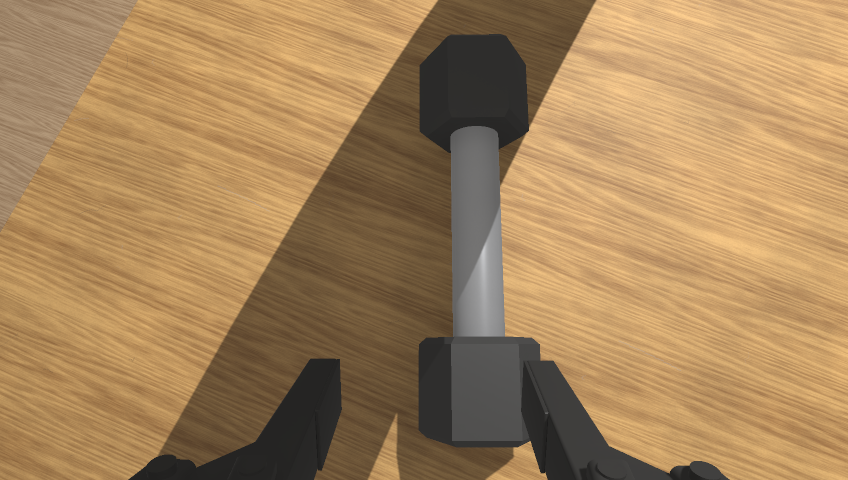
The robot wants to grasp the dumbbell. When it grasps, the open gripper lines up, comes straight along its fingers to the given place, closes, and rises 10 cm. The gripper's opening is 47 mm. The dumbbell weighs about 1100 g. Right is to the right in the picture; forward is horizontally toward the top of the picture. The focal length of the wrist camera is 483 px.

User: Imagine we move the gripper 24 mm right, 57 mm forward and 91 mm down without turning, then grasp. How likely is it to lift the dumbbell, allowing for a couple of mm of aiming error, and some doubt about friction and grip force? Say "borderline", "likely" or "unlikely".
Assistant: borderline

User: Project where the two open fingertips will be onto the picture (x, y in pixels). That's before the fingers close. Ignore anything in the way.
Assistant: (431, 243) and (531, 243)

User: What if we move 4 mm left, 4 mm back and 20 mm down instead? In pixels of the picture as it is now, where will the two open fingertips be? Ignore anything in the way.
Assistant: (340, 395) and (498, 396)

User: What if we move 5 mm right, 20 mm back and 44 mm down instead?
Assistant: (376, 434) and (515, 436)

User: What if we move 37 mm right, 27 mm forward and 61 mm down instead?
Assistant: (466, 300) and (586, 301)

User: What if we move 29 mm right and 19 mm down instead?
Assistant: (450, 379) and (610, 381)

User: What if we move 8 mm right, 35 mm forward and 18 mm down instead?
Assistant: (381, 264) and (533, 265)

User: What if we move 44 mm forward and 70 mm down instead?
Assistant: (375, 263) and (486, 264)

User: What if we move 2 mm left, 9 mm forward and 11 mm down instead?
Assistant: (343, 349) and (507, 350)

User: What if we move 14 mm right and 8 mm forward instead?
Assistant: (394, 354) and (574, 356)
